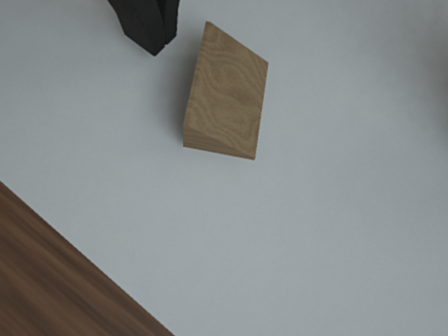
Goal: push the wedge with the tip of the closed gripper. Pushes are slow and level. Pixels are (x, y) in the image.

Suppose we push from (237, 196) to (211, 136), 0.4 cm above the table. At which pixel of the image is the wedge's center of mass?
(219, 93)

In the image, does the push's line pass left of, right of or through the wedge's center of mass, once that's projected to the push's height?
Left of it

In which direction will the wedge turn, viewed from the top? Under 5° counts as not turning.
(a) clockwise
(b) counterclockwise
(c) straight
a
